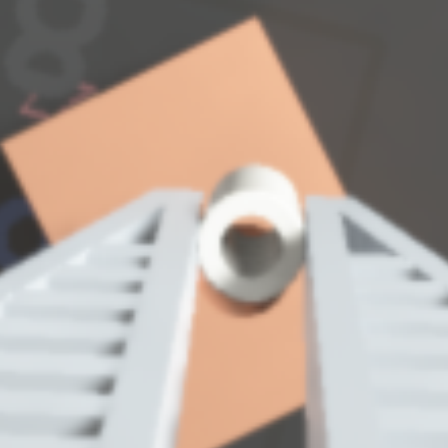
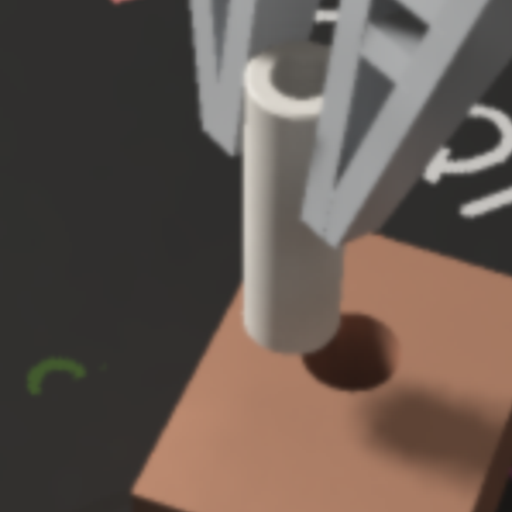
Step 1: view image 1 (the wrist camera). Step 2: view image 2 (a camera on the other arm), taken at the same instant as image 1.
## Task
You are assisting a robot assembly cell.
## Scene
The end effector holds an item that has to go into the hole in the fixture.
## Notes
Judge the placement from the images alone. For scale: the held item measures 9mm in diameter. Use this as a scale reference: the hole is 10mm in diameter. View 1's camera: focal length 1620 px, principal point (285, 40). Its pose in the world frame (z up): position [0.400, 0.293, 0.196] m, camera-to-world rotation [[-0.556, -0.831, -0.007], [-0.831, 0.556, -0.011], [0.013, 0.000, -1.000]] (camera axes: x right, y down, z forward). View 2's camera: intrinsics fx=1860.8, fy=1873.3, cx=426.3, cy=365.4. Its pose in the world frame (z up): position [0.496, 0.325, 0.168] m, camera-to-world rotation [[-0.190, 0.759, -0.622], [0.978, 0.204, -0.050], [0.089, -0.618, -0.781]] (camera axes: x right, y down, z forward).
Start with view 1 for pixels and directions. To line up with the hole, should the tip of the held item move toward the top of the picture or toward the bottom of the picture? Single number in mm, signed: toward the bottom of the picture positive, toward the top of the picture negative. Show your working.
Tip at (253, 210), hole at (243, 270)
Gap along the axis ≈ 10.2 mm
Pushed straight in, it lands at (254, 200)
Its miss has a component of 70.1 px toward the top of the picture
Scale that way ≈ 9.42 px/mm
Offset = 70.1 / 9.42 = 7.4 mm
So: 7.4
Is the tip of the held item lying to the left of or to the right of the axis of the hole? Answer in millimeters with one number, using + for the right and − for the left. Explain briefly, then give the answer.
Tip at (253, 210), hole at (243, 270)
Gap along the axis ≈ 10.2 mm
Pushed straight in, it lands at (254, 200)
Its miss has a component of 10.6 px to the right
Scale that way ≈ 9.42 px/mm
Offset = 10.6 / 9.42 = 1.1 mm
So: 1.1
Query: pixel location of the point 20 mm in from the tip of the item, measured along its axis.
(252, 232)
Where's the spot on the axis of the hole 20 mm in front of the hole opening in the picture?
(240, 300)
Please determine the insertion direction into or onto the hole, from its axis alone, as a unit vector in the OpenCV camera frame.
[-0.01, 0.00, 1.00]
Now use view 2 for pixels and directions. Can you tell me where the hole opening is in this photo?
(351, 351)
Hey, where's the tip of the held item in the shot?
(291, 316)
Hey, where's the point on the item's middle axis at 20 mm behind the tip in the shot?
(297, 166)
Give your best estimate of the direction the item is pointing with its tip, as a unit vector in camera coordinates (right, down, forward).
[-0.08, 0.61, 0.78]
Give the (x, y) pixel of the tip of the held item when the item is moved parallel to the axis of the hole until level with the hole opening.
(288, 384)
